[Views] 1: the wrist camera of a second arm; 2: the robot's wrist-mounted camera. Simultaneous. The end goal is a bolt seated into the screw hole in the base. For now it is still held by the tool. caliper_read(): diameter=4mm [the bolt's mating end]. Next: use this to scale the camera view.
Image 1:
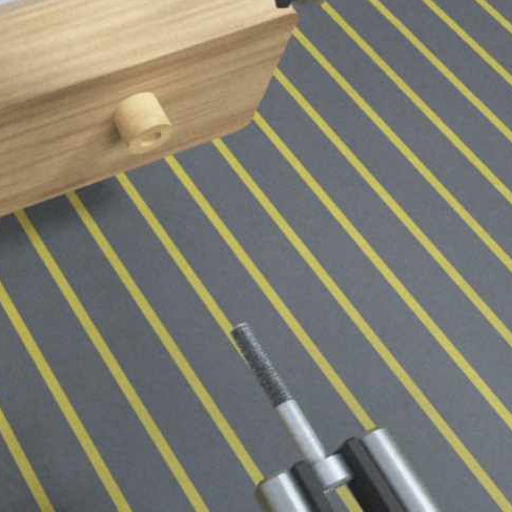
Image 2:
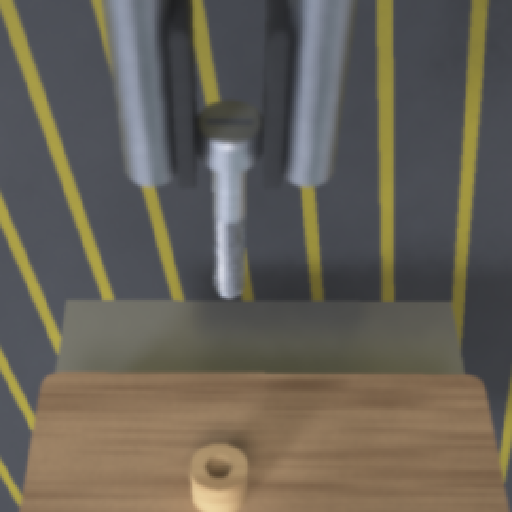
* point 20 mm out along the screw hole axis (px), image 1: (194, 220)
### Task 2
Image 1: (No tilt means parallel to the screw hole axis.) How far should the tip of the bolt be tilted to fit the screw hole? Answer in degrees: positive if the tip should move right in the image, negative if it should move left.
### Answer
+3°
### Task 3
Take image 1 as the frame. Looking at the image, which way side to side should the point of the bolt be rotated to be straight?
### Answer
Right
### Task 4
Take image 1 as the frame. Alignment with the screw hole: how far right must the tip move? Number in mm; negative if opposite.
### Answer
+2.4
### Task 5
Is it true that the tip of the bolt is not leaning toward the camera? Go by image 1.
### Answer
Yes
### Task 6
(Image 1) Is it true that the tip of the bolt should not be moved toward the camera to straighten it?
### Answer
No
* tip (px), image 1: (238, 328)
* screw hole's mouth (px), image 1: (150, 139)
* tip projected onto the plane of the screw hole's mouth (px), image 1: (141, 145)
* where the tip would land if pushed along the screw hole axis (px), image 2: (230, 460)
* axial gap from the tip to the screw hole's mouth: 42.1 mm
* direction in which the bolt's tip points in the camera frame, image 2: [0.00, 0.46, 0.89]
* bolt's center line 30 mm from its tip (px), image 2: (229, 122)
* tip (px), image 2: (229, 286)
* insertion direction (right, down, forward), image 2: [0.00, 0.60, 0.80]
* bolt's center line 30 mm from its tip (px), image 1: (333, 487)
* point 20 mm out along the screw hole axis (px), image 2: (217, 394)
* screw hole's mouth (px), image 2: (218, 466)
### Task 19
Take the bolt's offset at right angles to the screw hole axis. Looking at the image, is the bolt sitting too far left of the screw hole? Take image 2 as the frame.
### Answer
No
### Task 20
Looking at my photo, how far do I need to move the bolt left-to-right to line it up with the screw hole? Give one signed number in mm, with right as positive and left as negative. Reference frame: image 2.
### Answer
-2.1 mm
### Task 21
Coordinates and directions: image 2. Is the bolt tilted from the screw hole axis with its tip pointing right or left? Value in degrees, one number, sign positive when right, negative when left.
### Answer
0
